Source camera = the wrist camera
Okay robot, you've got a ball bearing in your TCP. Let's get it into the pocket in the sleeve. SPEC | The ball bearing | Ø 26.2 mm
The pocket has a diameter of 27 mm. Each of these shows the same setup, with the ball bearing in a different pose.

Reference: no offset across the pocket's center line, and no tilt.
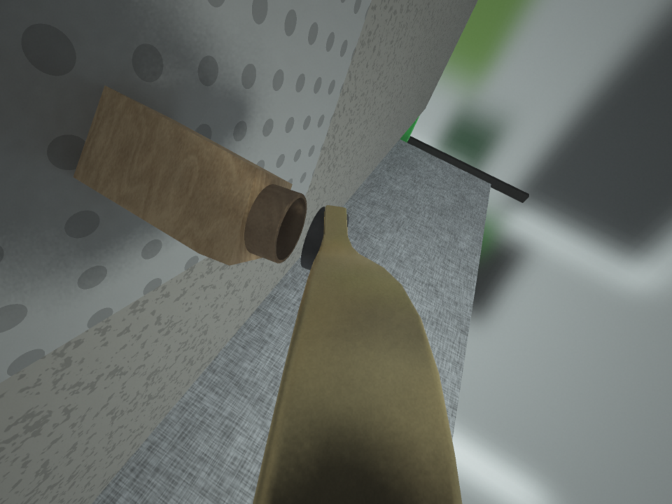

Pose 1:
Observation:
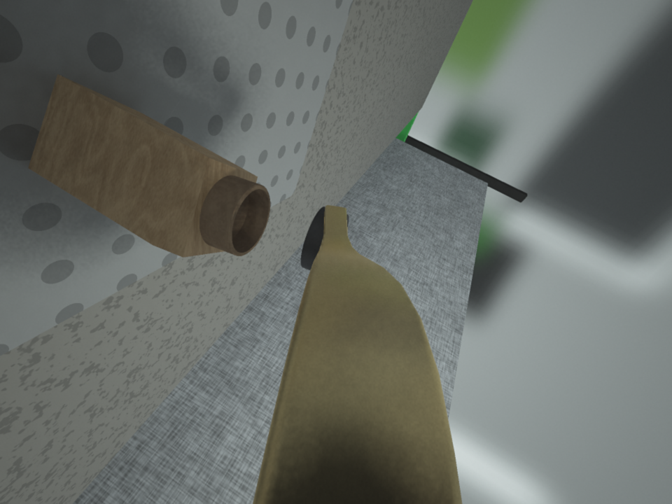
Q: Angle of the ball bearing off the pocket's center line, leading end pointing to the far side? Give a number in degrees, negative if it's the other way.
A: 0
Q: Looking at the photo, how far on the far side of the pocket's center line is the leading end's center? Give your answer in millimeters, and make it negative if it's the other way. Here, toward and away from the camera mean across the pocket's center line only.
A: 4.2
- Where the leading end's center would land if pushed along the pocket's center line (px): (258, 217)

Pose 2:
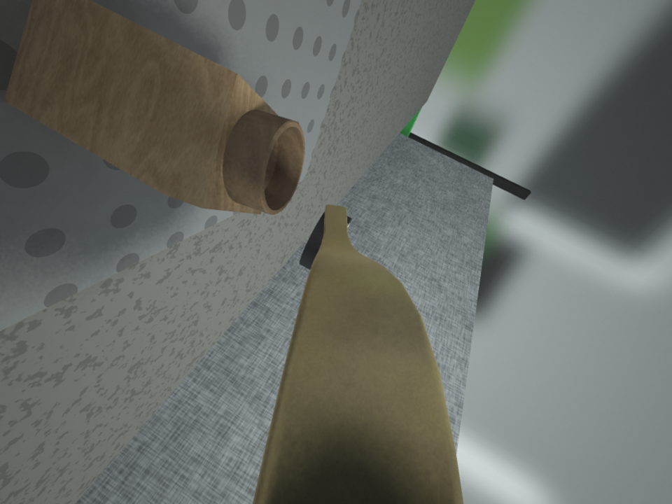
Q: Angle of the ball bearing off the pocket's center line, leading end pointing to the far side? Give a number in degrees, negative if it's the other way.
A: -6
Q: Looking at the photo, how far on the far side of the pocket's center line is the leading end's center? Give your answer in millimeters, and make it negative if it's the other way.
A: 22.4
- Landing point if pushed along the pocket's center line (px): (291, 227)

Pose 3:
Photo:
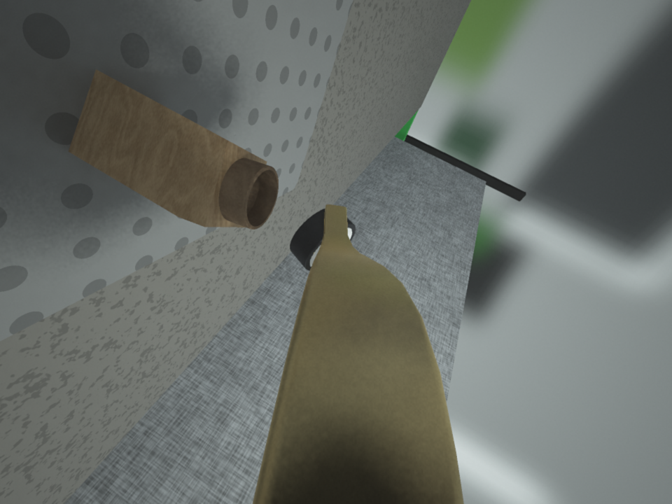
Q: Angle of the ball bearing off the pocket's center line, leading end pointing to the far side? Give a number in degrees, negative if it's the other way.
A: 14
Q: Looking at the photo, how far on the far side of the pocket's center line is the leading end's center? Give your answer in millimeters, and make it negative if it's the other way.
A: -10.2
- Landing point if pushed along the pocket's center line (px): (249, 207)

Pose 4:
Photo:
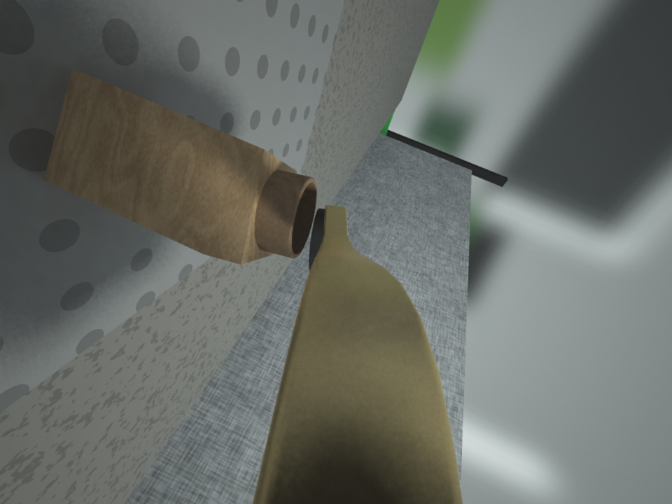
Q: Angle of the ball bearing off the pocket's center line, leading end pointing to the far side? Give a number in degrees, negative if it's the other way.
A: -4
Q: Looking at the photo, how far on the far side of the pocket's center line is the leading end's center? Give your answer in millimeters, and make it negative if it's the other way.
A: 10.3
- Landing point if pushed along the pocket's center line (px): (306, 238)

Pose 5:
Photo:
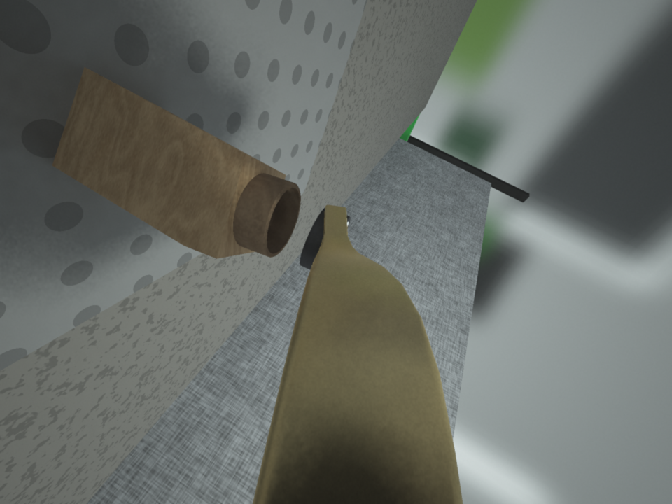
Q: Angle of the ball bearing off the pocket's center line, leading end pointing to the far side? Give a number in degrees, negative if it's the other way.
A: -3
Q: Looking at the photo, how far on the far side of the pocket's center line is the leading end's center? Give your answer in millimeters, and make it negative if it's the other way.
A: 6.4
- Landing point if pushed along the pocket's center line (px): (288, 227)

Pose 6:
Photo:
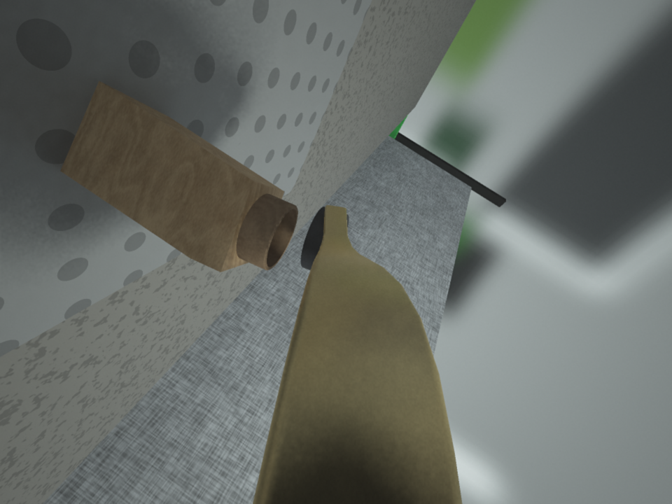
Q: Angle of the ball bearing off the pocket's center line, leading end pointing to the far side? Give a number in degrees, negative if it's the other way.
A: 5
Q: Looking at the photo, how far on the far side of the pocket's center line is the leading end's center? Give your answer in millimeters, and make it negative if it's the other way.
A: -5.0
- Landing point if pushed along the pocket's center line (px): (285, 224)

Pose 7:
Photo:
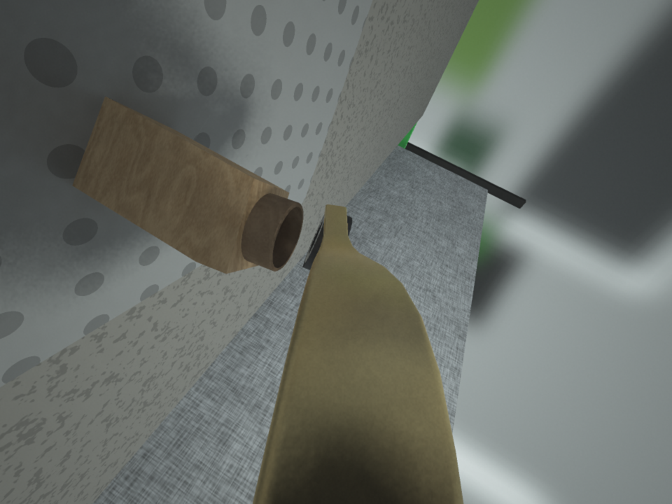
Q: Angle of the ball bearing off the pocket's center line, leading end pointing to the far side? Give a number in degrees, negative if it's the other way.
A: -17
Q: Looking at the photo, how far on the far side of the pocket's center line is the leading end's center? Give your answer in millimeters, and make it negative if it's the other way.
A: -2.9
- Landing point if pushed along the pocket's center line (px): (289, 227)
